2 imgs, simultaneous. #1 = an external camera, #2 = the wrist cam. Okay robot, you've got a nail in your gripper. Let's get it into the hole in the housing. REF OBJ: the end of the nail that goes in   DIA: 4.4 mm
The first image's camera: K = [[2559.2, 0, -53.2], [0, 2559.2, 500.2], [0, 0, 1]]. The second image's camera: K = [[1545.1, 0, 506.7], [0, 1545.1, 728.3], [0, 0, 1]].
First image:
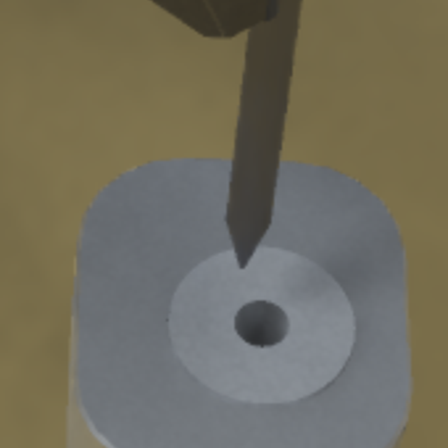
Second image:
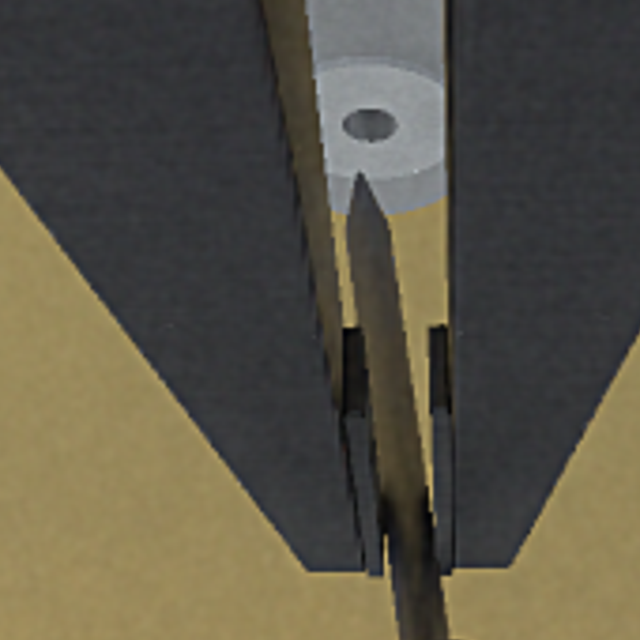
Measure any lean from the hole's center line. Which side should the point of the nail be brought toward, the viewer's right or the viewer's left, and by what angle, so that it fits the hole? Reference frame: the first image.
The viewer's left, 1.6°

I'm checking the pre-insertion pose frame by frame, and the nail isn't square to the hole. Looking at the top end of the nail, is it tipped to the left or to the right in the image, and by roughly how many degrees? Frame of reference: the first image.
To the left, about 1.6°

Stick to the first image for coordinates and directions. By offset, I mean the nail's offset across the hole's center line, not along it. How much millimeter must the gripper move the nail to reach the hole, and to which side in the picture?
3 mm to the right

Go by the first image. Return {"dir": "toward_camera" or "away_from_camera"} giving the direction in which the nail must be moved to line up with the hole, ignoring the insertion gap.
{"dir": "toward_camera"}

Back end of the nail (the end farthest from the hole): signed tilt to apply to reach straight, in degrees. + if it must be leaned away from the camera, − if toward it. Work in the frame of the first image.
-9.8°

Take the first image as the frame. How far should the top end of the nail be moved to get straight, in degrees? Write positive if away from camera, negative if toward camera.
-9.8°

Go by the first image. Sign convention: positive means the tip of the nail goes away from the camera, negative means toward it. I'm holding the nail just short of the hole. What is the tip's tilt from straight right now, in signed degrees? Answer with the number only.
-9.8
